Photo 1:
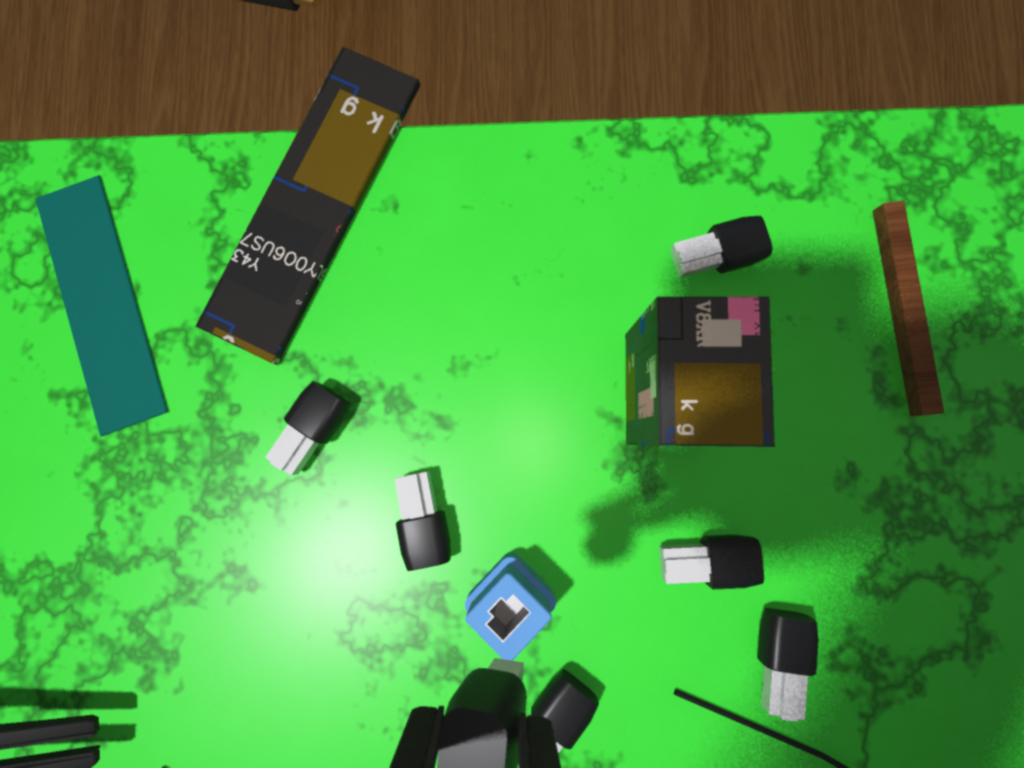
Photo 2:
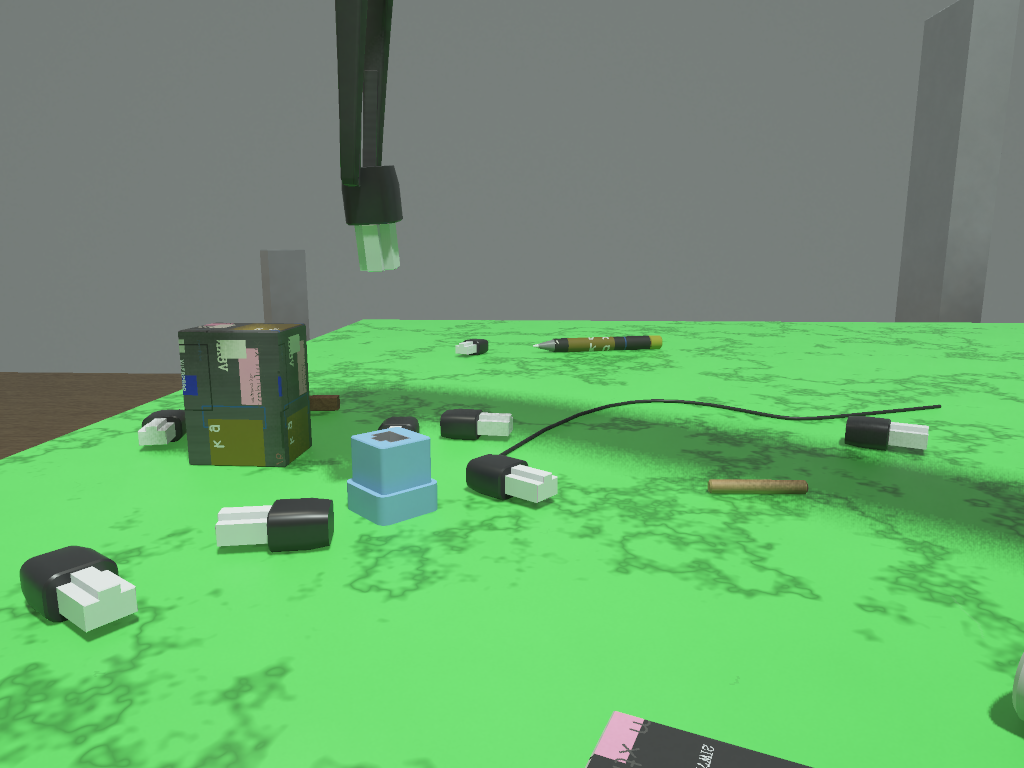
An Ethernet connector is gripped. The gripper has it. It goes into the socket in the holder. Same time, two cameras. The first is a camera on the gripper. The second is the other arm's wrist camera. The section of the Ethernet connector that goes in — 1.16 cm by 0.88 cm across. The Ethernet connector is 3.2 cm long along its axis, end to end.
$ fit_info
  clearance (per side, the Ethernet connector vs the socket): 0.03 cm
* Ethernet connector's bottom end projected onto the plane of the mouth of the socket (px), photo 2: (386, 434)
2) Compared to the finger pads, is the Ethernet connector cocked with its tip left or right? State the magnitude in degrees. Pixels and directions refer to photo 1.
11° right
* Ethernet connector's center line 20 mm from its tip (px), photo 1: (487, 727)
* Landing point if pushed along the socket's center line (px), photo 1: (515, 611)
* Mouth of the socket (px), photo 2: (390, 436)
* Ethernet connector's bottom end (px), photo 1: (507, 687)
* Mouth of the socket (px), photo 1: (508, 618)
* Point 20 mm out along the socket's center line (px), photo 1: (505, 639)
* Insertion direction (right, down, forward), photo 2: [0.00, 0.98, 0.18]
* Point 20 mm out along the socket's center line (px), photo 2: (388, 379)
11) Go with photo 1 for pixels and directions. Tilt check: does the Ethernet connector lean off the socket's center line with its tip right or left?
Right
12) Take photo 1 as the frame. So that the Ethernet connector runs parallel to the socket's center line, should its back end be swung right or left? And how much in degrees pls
8° right
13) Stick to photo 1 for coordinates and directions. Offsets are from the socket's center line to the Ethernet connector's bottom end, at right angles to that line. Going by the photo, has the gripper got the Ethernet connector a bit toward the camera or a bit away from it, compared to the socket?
A bit toward the camera, 2.3 mm.
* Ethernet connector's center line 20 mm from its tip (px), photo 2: (373, 206)
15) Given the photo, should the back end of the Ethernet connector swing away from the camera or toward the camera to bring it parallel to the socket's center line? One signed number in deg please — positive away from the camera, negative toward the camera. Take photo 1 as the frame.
2
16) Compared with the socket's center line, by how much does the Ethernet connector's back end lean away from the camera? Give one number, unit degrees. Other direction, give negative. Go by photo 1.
-2
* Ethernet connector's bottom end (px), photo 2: (380, 268)
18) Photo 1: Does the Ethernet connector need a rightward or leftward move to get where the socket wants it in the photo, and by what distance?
Leftward, 2.0 mm
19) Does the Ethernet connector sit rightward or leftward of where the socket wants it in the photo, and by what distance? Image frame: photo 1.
Rightward, 2.0 mm
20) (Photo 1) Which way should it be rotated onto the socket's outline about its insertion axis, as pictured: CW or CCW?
CW
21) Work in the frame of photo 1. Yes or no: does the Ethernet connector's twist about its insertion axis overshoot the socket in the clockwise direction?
No
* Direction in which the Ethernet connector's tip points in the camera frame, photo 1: [0.18, 0.15, 0.97]
